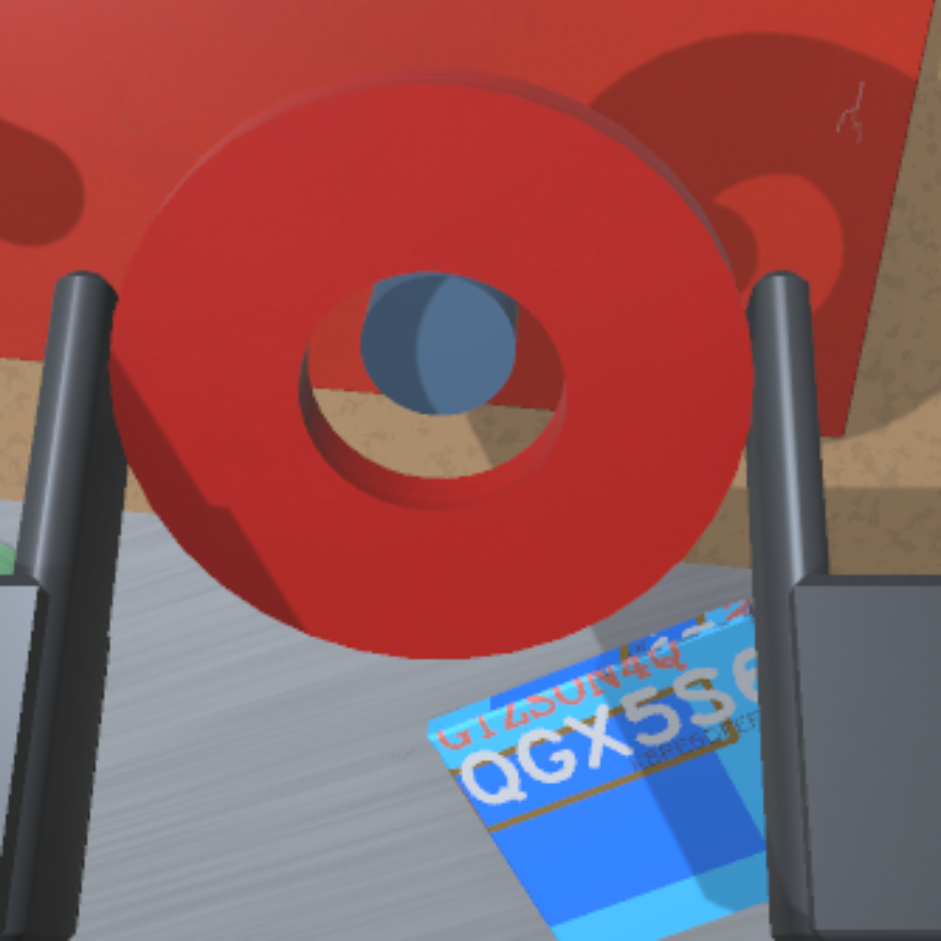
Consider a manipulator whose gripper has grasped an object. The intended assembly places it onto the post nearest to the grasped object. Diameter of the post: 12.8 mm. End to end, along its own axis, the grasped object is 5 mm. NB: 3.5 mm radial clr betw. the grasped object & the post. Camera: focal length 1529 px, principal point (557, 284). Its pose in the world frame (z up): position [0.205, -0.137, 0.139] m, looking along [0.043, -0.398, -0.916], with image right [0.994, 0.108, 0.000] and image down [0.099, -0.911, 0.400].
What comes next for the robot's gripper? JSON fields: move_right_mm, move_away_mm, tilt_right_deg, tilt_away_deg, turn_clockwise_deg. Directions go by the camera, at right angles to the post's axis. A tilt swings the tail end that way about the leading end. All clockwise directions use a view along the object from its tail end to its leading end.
{"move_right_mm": -0.2, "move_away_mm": 2.6, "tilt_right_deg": 0, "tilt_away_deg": 1, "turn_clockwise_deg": 0}
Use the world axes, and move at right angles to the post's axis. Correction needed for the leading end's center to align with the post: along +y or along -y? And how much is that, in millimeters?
-y, 3 mm
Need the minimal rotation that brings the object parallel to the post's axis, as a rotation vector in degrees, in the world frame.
[0, 0, 0]
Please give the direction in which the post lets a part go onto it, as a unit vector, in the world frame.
[0.00, 0.00, -1.00]
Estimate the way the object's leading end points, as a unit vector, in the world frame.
[-0.01, -0.01, -1.00]
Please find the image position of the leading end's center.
(437, 366)
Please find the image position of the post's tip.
(438, 347)
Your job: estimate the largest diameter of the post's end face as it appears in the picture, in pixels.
155 px
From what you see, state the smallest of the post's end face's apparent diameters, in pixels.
138 px
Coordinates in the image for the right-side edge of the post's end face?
(514, 359)
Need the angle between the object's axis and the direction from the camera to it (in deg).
26 deg
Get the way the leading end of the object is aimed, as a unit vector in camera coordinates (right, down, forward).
[-0.01, -0.39, 0.92]
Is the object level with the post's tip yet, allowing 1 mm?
No
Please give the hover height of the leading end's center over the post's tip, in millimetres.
9 mm
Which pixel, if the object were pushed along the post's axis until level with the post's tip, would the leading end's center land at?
(444, 319)
